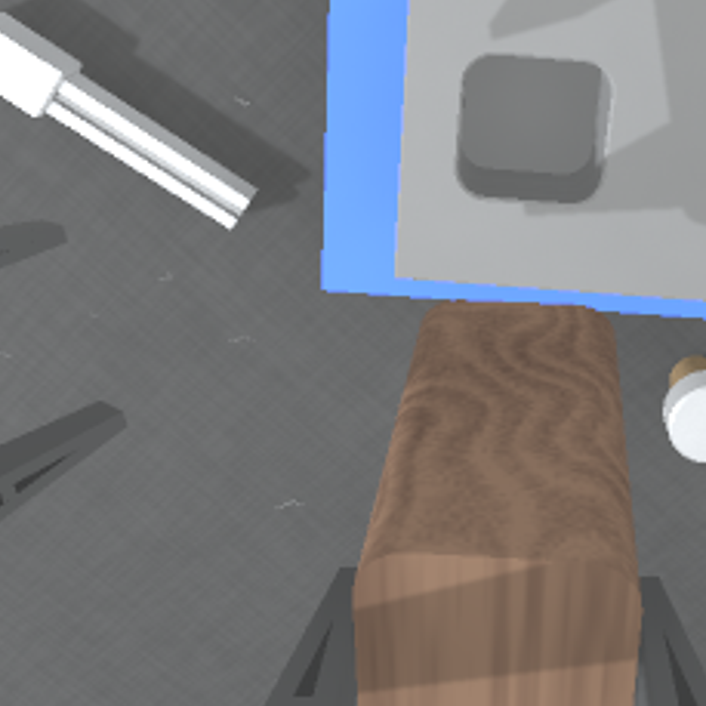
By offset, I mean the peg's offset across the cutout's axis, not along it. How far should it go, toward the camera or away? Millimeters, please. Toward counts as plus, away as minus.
+23 mm

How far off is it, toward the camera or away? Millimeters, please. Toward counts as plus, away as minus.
-23 mm

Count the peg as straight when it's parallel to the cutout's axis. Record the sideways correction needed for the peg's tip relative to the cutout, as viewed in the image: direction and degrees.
Left, 4°

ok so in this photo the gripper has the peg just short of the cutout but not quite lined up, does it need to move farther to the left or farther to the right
farther to the right

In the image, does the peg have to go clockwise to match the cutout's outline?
Yes.

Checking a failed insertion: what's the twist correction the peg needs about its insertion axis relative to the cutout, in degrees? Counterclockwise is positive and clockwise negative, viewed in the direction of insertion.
-4°

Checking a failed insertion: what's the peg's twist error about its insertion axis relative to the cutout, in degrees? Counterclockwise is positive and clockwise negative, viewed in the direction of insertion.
4°

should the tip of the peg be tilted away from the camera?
yes
